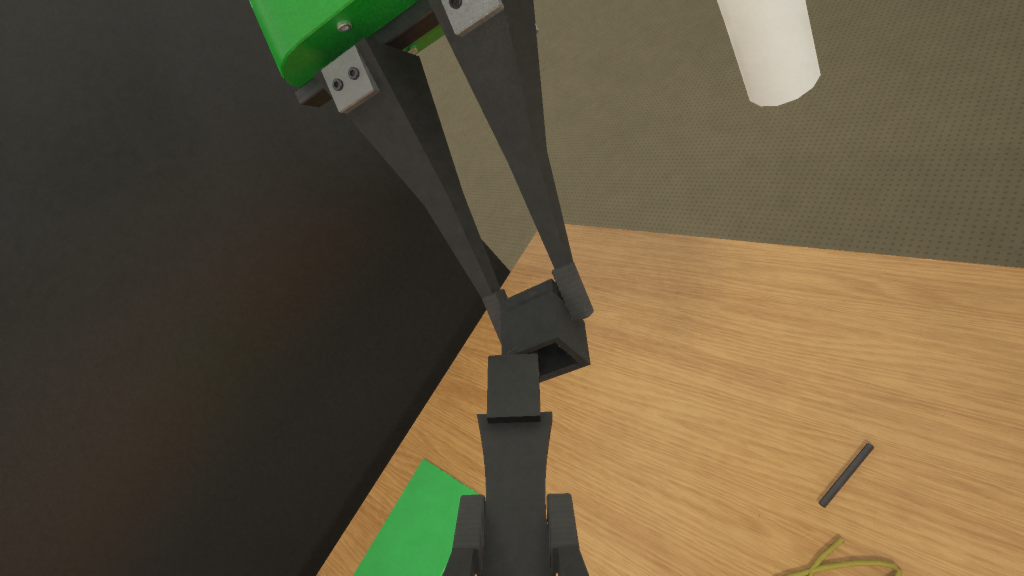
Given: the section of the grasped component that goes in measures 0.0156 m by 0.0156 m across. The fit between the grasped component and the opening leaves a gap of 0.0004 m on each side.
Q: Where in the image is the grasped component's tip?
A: (514, 366)
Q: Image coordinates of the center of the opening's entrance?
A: (546, 361)
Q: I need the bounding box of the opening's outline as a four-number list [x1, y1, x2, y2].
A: [514, 344, 578, 378]
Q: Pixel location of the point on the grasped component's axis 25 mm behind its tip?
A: (515, 440)
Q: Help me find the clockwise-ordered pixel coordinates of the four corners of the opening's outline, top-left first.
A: (514, 359), (554, 344), (578, 363), (539, 378)
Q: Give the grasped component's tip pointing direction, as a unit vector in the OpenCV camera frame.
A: [-0.01, -0.79, 0.61]
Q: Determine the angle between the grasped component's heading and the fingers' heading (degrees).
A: 37
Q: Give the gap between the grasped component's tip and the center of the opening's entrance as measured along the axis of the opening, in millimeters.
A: 7.7
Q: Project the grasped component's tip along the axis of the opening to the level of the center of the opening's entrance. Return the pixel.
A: (513, 345)
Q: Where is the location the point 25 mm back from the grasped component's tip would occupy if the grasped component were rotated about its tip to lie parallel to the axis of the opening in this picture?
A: (517, 439)
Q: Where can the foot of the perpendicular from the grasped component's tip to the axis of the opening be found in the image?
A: (548, 381)
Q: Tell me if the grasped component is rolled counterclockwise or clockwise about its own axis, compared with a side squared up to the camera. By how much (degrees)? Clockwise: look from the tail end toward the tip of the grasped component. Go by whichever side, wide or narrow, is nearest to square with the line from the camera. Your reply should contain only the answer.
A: 3 deg counterclockwise
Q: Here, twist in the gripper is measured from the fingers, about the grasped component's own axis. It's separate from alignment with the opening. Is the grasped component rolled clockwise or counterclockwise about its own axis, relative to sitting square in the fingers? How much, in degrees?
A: 2 deg counterclockwise
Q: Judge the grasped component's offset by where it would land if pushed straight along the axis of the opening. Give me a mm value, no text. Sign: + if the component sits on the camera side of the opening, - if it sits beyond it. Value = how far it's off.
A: 11.8
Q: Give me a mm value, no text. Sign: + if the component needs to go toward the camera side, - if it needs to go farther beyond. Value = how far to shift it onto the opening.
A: -11.8
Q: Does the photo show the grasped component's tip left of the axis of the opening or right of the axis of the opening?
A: left
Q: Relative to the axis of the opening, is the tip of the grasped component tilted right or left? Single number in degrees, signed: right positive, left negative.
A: 1
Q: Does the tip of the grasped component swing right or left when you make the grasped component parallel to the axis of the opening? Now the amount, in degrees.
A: 1 deg left
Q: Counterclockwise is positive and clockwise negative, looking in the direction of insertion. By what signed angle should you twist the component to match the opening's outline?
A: +31°
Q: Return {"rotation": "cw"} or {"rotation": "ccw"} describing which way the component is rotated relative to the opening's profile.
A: {"rotation": "cw"}
